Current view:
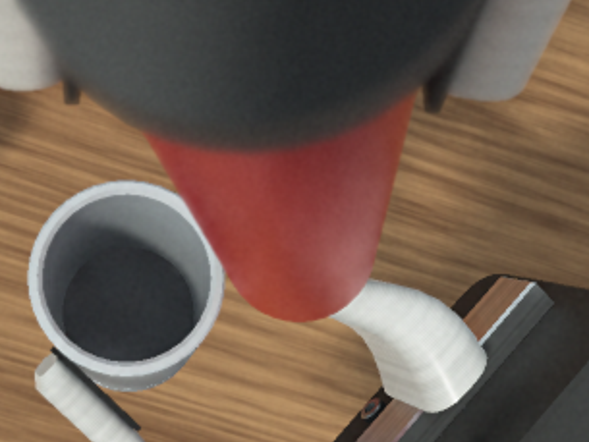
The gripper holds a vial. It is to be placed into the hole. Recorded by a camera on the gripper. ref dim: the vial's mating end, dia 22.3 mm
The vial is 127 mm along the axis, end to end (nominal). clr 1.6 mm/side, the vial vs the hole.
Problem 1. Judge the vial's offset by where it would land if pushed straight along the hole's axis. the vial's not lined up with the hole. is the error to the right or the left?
to the right
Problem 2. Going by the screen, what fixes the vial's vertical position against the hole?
Bring it lower
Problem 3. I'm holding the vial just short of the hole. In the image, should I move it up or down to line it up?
down
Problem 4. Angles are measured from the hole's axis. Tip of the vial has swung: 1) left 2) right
2
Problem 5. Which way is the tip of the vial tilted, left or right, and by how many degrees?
Right, 8.6 degrees
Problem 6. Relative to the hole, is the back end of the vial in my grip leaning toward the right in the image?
No
